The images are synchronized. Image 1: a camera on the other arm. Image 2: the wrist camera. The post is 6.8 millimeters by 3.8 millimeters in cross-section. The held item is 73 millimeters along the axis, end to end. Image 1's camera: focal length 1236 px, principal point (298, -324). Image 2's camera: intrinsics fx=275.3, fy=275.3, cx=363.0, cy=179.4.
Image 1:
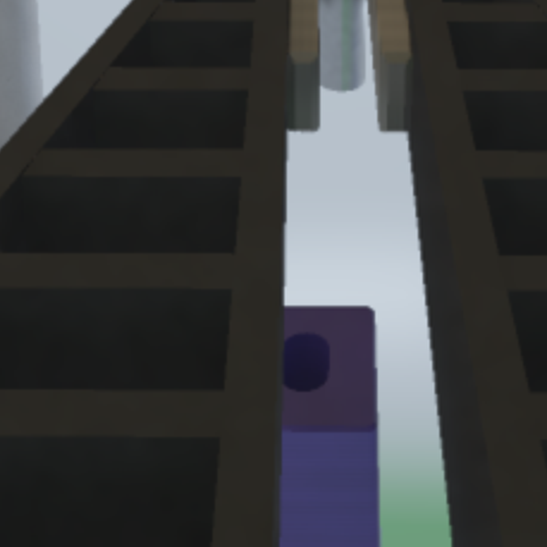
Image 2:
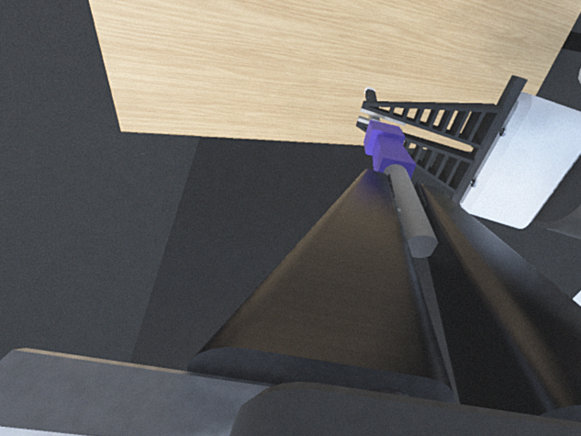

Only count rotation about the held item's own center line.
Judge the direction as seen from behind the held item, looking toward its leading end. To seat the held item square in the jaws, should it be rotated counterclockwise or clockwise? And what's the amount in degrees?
clockwise, 2°
